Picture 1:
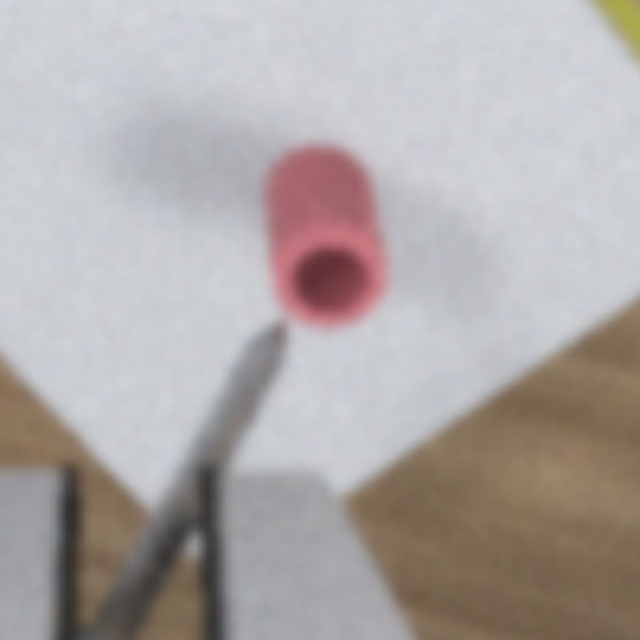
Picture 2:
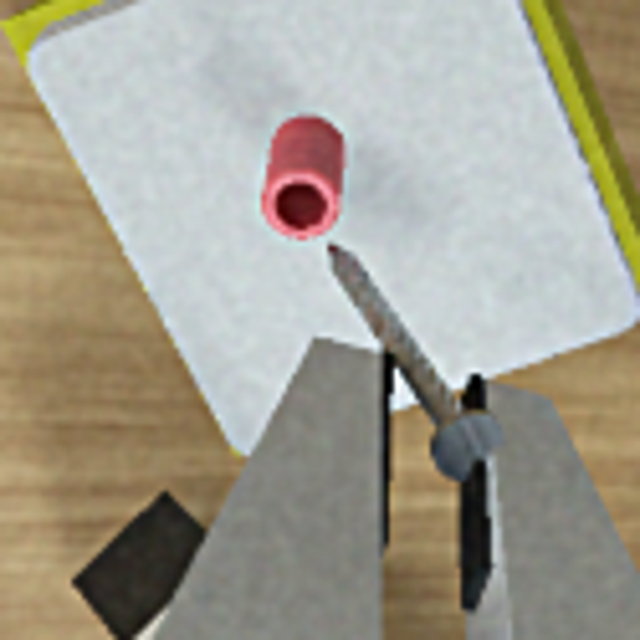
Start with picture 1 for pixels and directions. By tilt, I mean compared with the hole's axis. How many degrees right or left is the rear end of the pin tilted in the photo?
20° left.
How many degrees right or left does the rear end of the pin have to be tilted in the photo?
20° right.
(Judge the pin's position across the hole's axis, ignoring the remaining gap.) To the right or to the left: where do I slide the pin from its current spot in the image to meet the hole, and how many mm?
To the right, 3.6 mm
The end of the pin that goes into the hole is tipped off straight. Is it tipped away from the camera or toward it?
toward
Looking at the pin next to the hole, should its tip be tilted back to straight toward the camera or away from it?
Its tip should be tilted back away from the camera.
